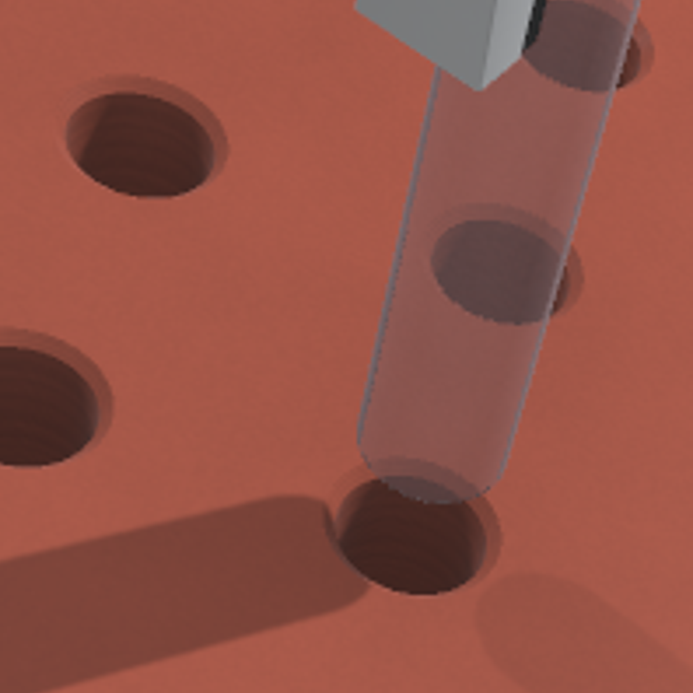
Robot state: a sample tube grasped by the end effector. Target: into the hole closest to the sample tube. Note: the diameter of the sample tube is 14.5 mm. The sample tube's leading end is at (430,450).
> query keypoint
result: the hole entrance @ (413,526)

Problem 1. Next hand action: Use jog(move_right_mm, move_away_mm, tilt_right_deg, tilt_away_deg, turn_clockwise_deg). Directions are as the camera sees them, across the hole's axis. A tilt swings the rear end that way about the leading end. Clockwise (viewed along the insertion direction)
jog(0.2, -0.1, 0, 0, 0)
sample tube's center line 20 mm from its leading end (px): (466,308)
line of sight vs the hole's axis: 40°
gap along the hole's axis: 11.8 mm
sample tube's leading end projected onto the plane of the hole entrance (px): (411,525)
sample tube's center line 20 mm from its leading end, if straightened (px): (466,309)
